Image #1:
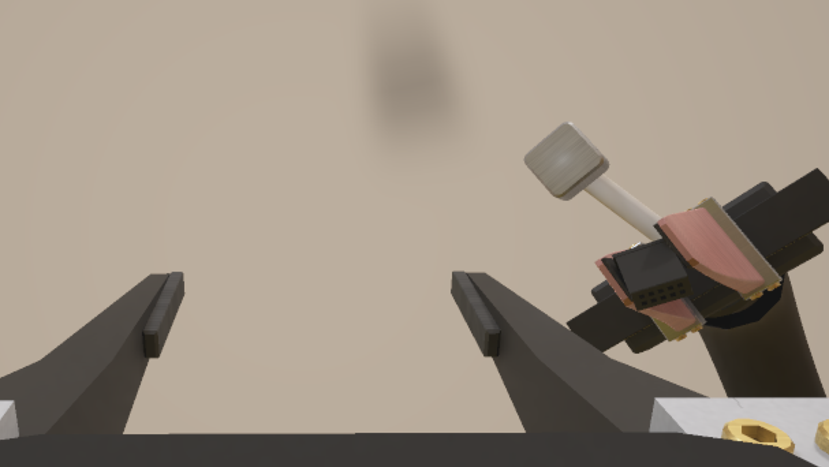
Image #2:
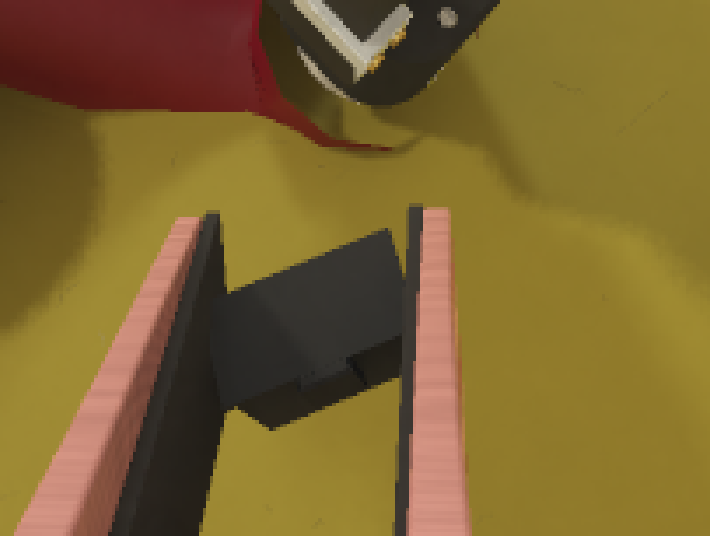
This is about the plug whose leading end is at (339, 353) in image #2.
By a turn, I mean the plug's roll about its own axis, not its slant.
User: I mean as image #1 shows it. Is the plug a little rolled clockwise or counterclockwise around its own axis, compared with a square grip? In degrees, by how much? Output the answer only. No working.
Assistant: 18.0° clockwise
